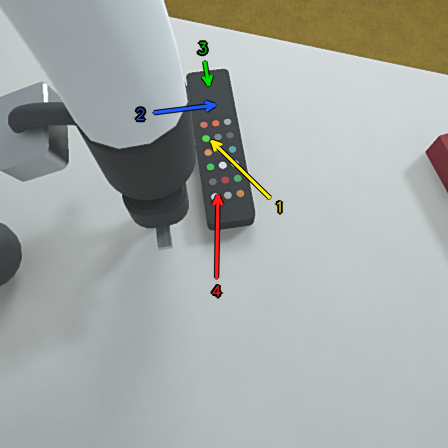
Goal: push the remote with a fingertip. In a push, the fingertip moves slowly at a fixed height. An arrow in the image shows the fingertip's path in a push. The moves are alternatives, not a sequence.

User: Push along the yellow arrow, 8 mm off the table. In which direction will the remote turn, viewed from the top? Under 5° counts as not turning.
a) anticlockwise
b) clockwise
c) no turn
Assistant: b

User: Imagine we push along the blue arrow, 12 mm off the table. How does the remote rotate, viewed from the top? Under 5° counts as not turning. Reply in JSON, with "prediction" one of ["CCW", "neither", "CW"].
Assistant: {"prediction": "CW"}
